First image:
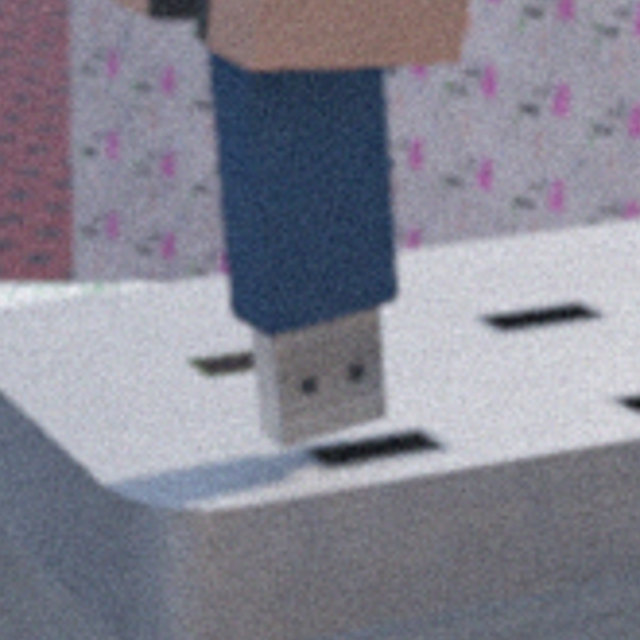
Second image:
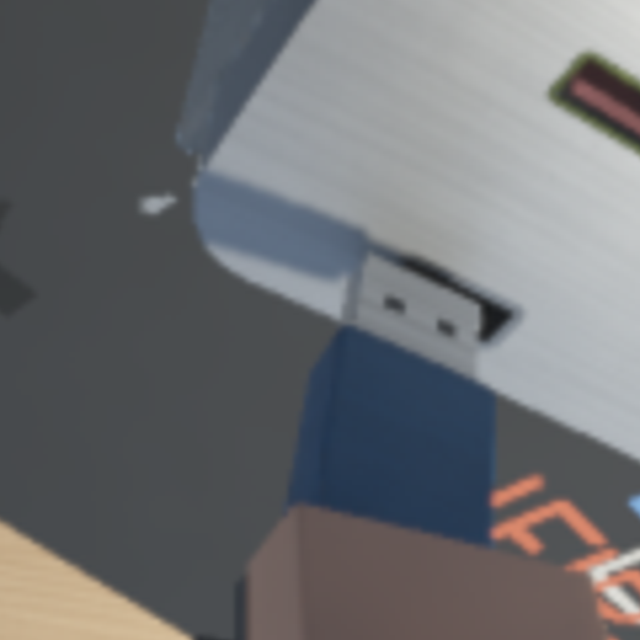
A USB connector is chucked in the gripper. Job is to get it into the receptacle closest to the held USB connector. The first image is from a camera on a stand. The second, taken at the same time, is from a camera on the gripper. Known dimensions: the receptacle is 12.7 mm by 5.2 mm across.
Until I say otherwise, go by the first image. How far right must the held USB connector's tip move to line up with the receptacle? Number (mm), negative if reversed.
+4.8
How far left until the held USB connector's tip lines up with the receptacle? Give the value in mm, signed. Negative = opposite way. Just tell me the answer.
-4.8
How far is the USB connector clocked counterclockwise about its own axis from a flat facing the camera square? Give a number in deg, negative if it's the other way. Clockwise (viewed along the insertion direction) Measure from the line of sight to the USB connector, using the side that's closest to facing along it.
+29
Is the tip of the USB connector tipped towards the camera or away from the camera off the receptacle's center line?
away
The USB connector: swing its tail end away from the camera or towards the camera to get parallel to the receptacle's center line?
away
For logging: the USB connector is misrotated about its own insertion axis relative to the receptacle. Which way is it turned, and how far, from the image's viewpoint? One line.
counterclockwise 5 degrees
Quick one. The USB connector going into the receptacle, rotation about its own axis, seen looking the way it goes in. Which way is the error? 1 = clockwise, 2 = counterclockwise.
2
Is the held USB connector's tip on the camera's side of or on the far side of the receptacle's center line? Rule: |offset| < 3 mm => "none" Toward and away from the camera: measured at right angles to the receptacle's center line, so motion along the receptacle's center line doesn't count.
none
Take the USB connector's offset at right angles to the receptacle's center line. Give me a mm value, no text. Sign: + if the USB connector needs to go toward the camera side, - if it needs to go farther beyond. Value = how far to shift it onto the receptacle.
-1.1
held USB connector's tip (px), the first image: [324, 426]
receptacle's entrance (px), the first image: [374, 449]
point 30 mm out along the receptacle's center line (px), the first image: [382, 150]
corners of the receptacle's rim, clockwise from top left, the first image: [303, 449], [419, 430], [444, 448], [327, 468]
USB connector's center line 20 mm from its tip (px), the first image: [309, 230]
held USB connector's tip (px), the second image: [413, 293]
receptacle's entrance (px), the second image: [448, 303]
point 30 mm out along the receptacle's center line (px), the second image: [455, 555]
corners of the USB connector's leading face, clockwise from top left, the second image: [366, 250], [481, 303], [457, 334], [344, 283]
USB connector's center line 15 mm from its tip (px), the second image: [401, 404]
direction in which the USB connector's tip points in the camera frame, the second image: [0.09, -0.79, 0.61]
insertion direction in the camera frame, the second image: [0.01, -0.83, 0.56]
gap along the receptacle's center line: 2.6 mm
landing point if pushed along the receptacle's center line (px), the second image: [413, 274]
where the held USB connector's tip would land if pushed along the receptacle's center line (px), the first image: [324, 452]
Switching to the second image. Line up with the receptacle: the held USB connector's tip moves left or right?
right
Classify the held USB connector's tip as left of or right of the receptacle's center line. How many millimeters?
3.3 mm left
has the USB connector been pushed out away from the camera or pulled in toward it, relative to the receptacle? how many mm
pulled in toward the camera, 3.7 mm
